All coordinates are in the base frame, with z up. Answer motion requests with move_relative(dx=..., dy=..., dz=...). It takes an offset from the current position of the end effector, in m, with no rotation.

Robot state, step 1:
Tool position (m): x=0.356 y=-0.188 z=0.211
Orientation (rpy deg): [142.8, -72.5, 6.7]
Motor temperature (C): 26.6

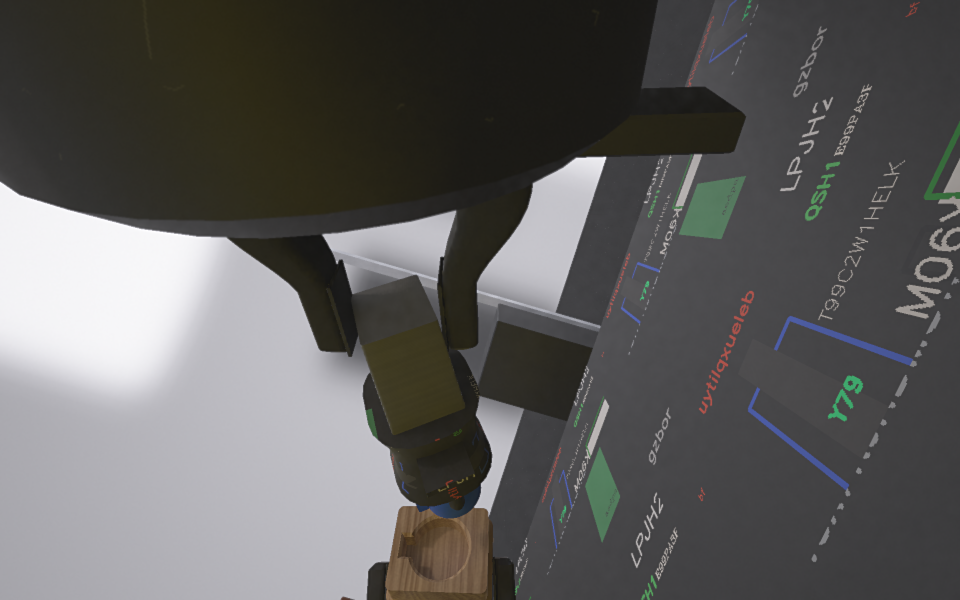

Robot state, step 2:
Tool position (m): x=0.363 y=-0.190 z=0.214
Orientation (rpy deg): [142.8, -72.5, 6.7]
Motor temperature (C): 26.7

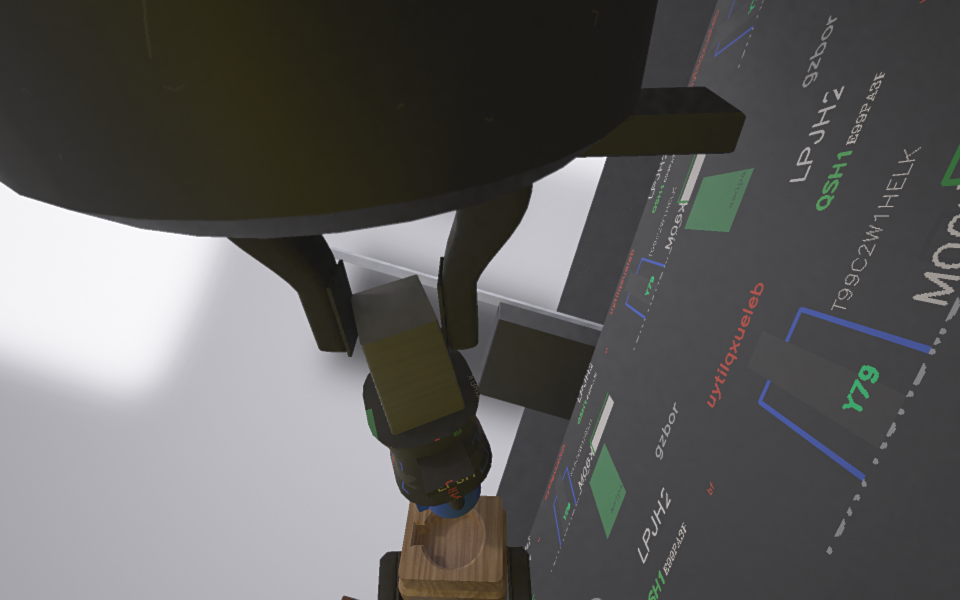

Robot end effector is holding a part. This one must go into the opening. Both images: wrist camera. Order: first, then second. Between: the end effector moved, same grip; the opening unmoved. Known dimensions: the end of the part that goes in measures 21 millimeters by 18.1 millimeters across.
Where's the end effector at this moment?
x=0.363 y=-0.190 z=0.214

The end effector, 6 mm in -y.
move_relative(dx=0.000, dy=-0.006, dz=0.000)

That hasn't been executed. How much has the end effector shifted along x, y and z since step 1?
x=0.007 y=-0.002 z=0.003
